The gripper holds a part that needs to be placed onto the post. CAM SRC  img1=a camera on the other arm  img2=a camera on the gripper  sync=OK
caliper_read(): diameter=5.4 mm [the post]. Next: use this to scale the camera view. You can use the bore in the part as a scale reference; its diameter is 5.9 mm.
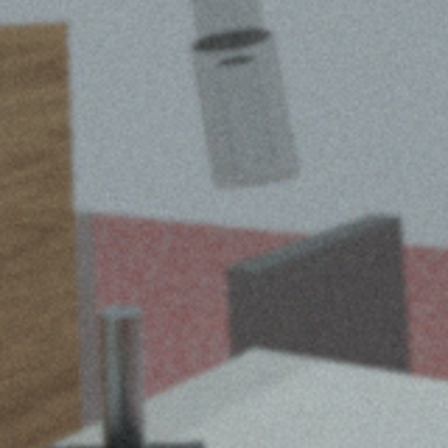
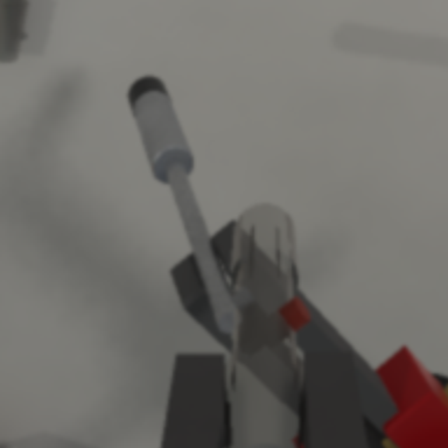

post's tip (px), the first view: (120, 311)
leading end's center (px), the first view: (257, 181)
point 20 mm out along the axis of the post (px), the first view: (115, 151)
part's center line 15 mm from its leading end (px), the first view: (239, 80)
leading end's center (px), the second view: (264, 232)
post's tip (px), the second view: (230, 322)
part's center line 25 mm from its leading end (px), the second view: (264, 290)
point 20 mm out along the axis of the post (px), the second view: (253, 387)
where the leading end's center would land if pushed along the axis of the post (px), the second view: (250, 202)
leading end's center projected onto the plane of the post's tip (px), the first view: (260, 261)
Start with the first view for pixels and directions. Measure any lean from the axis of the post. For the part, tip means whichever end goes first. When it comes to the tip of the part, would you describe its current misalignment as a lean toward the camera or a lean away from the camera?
Toward
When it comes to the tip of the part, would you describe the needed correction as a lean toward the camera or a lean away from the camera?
Away
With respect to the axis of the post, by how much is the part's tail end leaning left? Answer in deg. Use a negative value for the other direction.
7
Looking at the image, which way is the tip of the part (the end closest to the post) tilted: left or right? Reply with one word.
right
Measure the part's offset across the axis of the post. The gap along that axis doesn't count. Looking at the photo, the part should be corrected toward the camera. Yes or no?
Yes
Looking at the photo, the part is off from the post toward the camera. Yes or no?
No
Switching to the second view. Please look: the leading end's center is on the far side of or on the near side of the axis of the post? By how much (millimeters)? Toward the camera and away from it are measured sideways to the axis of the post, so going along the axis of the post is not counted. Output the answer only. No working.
near side, 26.4 mm
